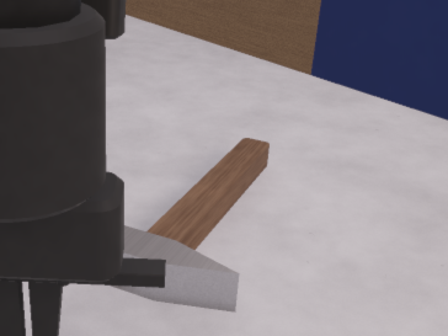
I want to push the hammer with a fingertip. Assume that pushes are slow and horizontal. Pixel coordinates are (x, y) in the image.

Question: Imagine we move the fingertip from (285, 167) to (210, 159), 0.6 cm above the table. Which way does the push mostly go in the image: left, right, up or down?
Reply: left

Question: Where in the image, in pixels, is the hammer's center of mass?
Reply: (149, 253)

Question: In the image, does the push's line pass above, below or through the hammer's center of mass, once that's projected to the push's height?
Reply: Above it

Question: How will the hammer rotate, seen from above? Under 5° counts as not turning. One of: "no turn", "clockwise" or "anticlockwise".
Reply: anticlockwise
